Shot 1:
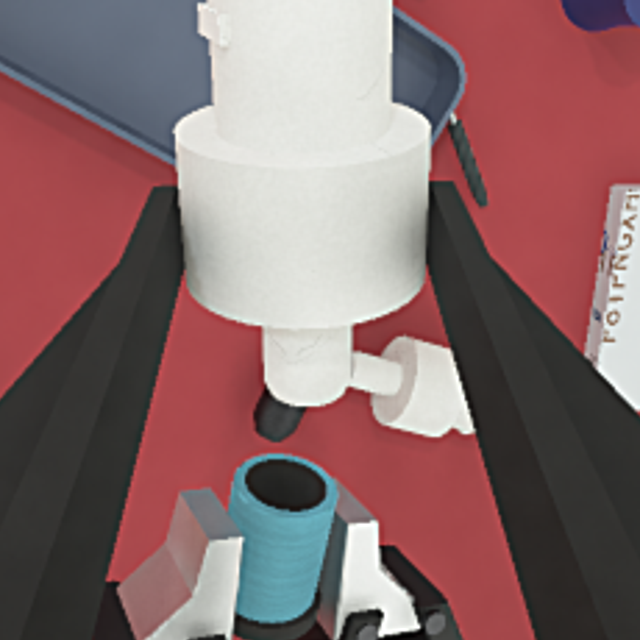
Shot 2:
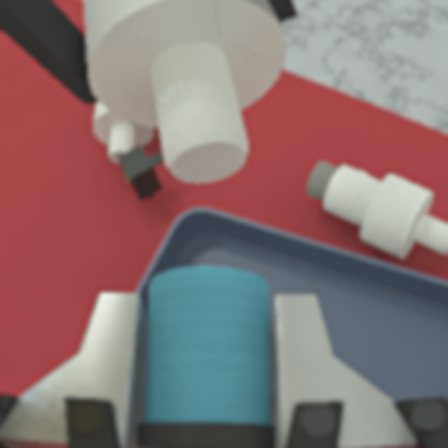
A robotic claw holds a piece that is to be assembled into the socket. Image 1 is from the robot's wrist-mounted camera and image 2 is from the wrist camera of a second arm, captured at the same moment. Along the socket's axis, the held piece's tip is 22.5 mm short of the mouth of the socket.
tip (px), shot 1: (308, 385)
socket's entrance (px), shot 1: (286, 484)
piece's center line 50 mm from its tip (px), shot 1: (302, 113)
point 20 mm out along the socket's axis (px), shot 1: (305, 392)
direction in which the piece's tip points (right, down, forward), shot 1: [0.01, 0.92, 0.39]
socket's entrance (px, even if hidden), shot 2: (209, 285)
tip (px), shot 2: (208, 163)
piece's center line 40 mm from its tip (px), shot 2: (177, 9)
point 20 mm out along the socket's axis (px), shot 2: (212, 179)
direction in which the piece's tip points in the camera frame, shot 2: [0.20, 0.85, -0.49]
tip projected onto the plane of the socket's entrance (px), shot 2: (205, 282)
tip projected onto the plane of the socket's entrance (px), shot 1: (285, 489)
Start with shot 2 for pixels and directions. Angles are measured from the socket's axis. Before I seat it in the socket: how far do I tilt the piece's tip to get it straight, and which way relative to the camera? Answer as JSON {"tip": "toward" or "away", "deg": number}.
{"tip": "away", "deg": 2}
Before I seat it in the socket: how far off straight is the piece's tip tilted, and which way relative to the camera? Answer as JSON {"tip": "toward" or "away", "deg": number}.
{"tip": "toward", "deg": 2}
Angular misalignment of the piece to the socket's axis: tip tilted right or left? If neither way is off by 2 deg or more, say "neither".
right
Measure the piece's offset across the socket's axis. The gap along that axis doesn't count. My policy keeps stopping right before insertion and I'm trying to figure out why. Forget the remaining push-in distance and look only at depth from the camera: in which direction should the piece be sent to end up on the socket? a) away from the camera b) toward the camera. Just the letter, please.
a
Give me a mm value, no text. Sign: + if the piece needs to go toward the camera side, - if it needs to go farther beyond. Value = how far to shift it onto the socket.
-1.5
